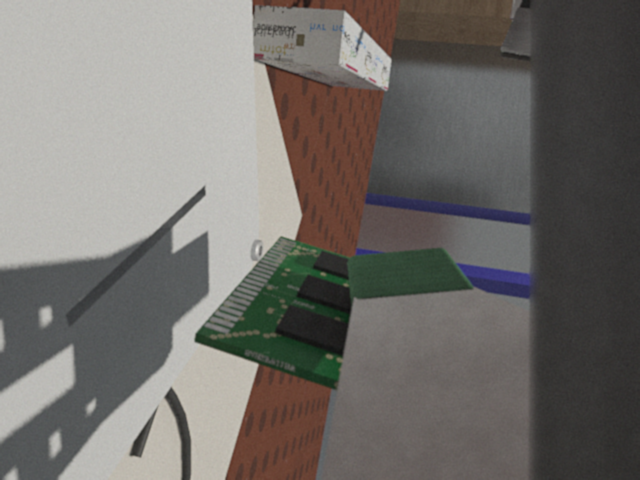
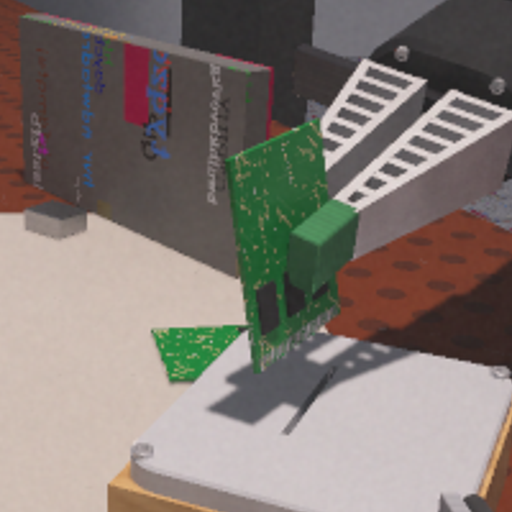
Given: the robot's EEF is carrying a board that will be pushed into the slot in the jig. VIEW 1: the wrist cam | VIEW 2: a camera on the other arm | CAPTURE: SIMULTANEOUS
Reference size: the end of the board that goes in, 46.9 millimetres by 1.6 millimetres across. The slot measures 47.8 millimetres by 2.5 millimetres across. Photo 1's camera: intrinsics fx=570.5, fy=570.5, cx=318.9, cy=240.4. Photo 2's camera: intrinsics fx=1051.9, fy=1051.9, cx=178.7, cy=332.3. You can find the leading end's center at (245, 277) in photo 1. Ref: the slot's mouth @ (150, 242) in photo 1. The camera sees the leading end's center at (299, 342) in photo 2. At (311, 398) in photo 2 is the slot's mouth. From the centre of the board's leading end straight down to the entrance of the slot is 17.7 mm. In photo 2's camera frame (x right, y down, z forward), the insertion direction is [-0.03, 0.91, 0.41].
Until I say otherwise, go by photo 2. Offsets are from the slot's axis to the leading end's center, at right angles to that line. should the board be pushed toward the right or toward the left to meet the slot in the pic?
toward the right
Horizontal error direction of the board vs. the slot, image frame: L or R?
L
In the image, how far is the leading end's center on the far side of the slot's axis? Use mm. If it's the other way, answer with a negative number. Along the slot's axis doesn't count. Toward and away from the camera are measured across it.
0.3
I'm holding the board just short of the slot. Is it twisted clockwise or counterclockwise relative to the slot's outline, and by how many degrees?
Clockwise, 12 degrees.
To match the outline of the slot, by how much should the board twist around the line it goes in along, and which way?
Anticlockwise, 12°.
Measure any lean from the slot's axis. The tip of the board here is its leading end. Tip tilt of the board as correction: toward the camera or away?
As correction, the tip should be tilted 2° away from the camera.
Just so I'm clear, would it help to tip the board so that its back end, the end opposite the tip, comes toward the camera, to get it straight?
Yes
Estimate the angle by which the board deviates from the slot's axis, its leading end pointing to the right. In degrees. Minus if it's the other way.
11
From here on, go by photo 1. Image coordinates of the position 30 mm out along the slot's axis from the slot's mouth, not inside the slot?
(310, 268)
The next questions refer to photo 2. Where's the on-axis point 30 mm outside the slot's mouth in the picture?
(320, 304)
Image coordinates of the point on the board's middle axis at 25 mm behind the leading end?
(289, 260)
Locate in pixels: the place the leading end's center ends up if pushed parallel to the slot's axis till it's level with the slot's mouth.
(294, 396)
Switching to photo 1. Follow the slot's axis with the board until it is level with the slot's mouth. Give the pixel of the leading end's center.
(156, 262)
